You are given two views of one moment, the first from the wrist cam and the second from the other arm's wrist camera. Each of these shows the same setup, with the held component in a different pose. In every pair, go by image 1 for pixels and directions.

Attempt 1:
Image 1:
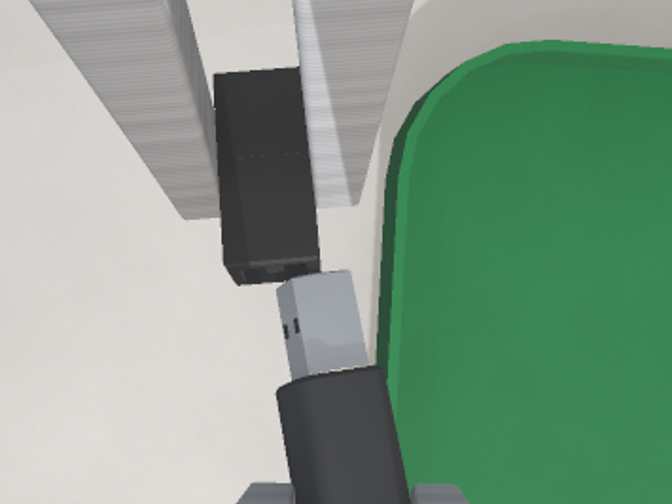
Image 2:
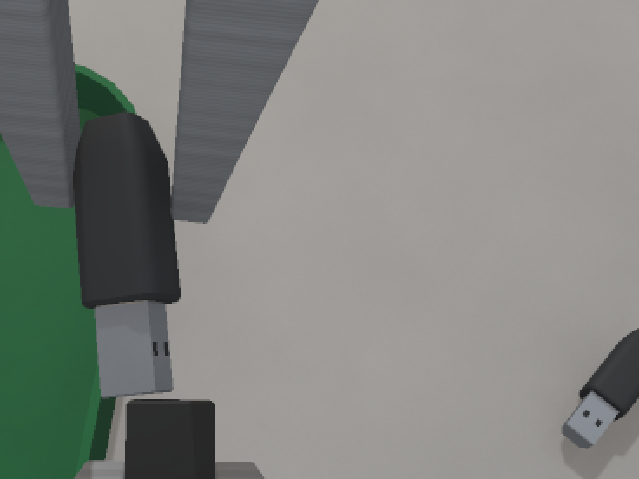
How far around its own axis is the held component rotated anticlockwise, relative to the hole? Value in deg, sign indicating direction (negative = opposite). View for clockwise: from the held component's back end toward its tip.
-24
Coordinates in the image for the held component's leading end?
[310, 279]
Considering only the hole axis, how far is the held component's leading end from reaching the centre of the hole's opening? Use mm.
0.6 mm

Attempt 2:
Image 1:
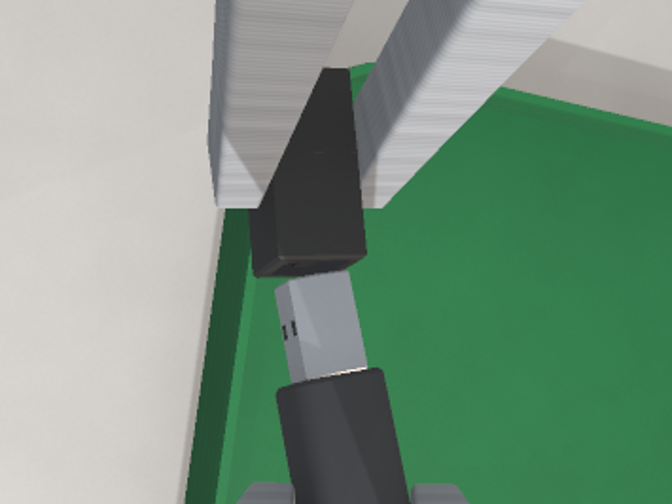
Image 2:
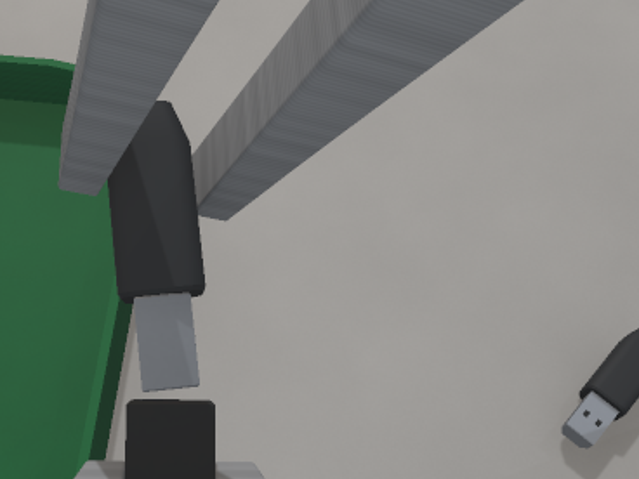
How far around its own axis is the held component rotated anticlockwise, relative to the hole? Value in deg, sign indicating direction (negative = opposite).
-1
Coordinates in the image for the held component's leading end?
[309, 279]
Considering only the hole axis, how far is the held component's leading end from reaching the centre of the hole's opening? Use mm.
1.4 mm

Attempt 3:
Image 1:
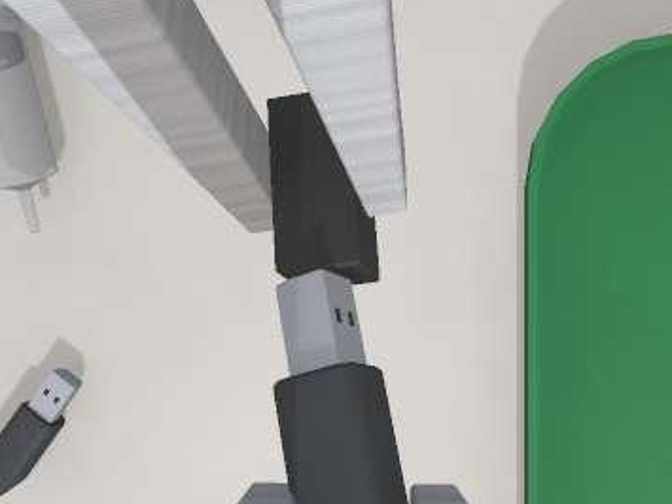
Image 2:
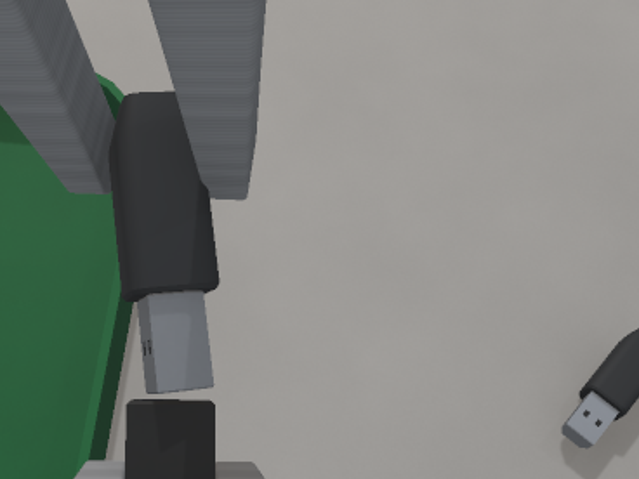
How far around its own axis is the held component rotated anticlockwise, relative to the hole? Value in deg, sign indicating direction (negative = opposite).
12
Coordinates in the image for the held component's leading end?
[311, 281]
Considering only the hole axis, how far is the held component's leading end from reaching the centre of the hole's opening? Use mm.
1.2 mm

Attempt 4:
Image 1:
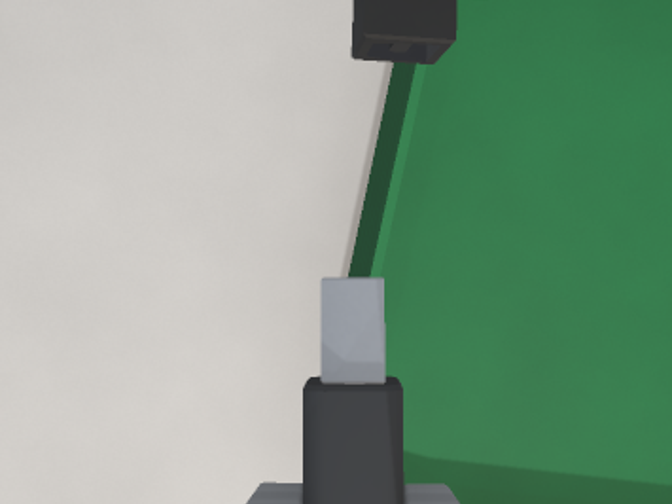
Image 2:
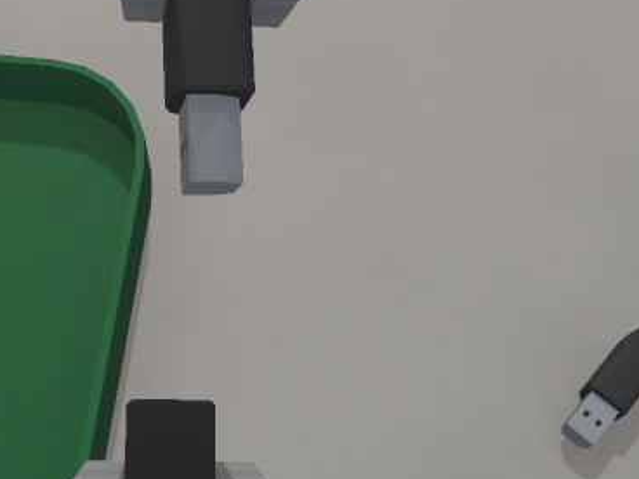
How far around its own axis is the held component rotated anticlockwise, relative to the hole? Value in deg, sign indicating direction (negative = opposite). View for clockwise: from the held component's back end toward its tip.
7
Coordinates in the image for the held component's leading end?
[352, 277]
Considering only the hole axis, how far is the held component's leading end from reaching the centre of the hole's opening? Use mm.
27.7 mm

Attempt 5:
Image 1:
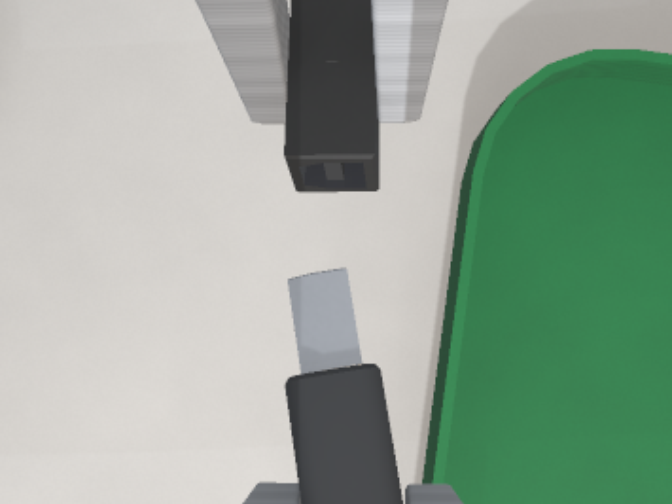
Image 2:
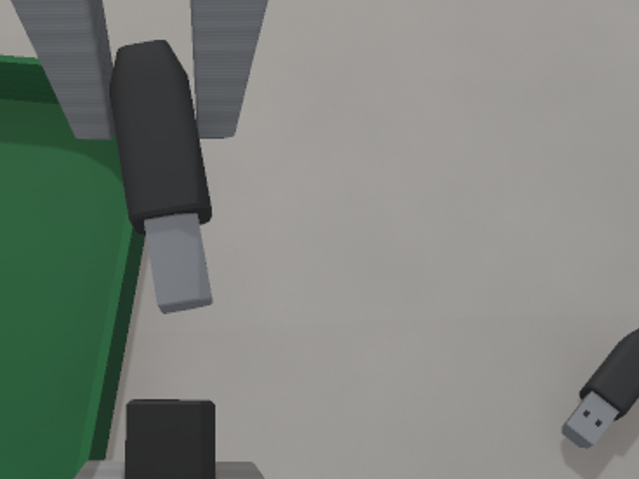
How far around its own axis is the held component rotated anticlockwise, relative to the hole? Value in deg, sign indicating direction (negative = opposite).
-4
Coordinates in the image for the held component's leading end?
[317, 279]
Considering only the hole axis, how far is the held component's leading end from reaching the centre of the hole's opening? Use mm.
12.4 mm

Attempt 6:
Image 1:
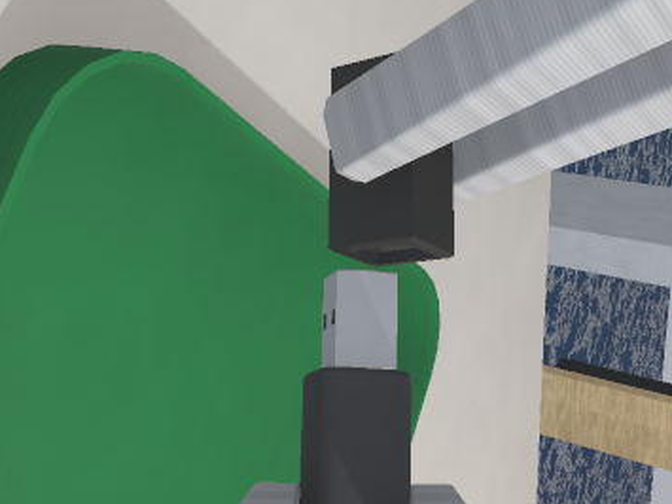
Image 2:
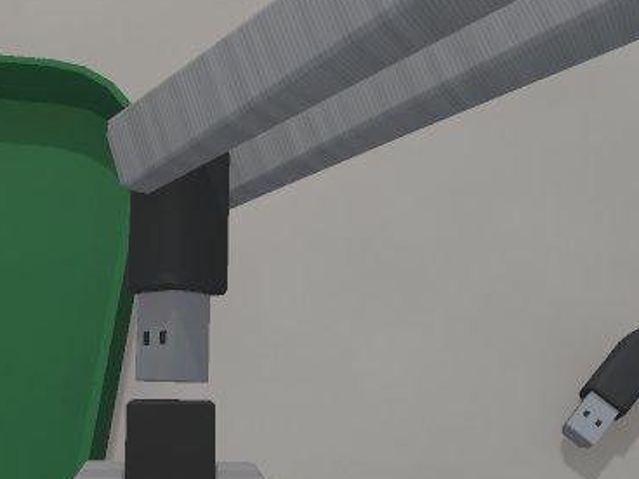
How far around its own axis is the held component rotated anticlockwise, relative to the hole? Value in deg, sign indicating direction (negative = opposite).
40
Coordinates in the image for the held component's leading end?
[358, 276]
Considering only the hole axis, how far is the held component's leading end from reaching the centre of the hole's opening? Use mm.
2.3 mm
